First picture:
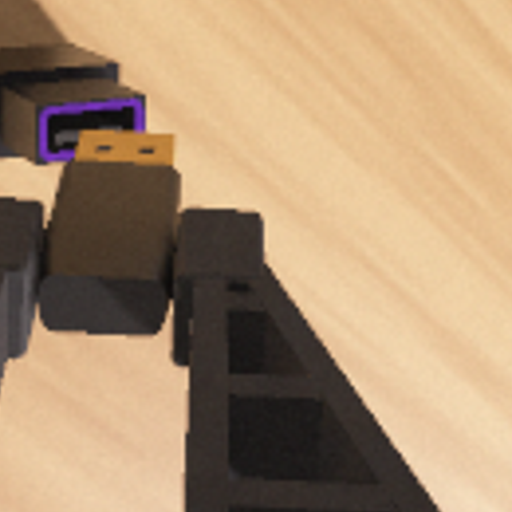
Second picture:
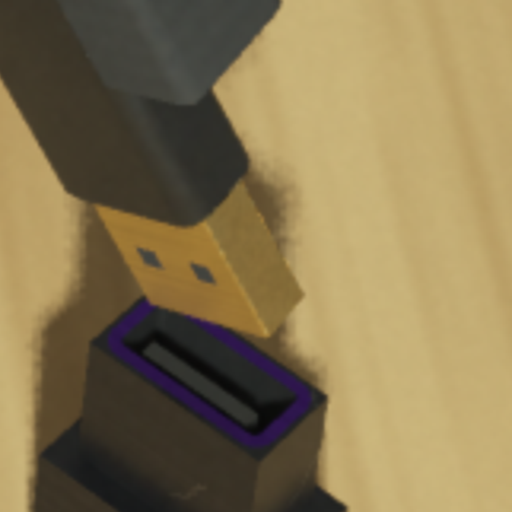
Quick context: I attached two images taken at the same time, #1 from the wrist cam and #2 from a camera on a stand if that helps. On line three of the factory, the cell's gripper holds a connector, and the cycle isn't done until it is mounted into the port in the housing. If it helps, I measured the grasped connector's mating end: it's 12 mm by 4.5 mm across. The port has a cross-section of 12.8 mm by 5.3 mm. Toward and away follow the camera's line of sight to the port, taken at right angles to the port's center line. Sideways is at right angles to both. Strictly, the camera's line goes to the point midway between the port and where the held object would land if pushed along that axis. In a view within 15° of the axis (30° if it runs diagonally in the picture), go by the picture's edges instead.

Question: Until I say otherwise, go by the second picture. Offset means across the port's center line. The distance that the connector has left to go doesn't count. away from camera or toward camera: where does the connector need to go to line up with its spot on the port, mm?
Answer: away from camera, 1 mm
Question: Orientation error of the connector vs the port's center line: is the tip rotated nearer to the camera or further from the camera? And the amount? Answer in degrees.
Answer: Nearer, 6°
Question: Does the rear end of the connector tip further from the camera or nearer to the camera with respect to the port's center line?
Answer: Further
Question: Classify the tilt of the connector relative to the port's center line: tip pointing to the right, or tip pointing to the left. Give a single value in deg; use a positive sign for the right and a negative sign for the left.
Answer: +29
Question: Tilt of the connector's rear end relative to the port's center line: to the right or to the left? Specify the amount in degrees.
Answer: Left, 29°
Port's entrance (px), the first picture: [92, 129]
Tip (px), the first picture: [127, 147]
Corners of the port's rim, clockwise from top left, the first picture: [46, 114], [136, 105], [136, 144], [46, 153]
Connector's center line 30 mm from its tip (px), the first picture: [109, 261]
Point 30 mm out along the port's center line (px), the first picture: [194, 183]
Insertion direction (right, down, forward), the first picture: [-0.48, -0.15, 0.87]
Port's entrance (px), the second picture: [208, 369]
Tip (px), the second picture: [227, 301]
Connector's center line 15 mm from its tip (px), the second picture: [141, 148]
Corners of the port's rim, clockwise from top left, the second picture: [117, 341], [162, 301], [301, 397], [256, 439]
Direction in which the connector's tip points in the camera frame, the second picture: [0.44, 0.77, 0.46]
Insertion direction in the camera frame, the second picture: [-0.02, 0.74, 0.67]
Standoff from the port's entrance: 9 mm
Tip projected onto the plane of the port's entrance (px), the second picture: [216, 381]
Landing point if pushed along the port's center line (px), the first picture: [99, 132]
